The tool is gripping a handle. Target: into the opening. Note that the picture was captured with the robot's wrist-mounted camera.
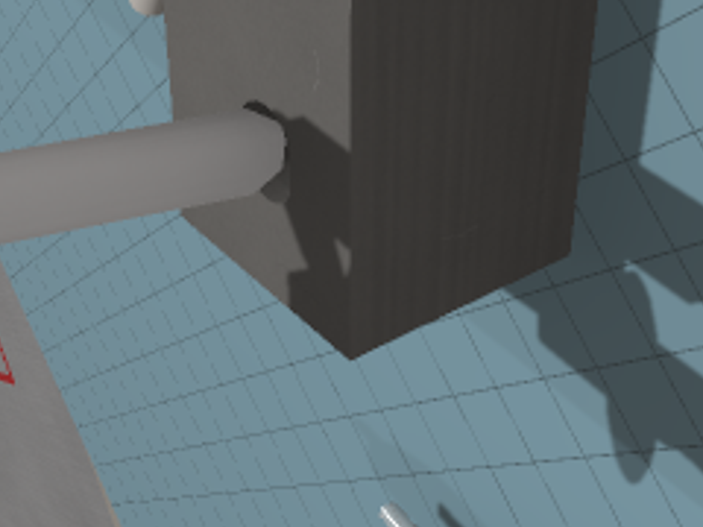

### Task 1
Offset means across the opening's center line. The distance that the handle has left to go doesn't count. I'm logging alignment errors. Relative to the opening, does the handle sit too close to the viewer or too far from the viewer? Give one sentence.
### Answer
It sits too close to the viewer.
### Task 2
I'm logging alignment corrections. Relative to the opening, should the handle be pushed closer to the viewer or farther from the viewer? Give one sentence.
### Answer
It should be pushed farther from the viewer.
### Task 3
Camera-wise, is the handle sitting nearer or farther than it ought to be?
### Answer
nearer
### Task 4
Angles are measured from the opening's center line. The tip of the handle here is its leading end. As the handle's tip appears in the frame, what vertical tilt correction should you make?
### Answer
Tip tilted up
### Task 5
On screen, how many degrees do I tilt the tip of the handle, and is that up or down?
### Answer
11°, up
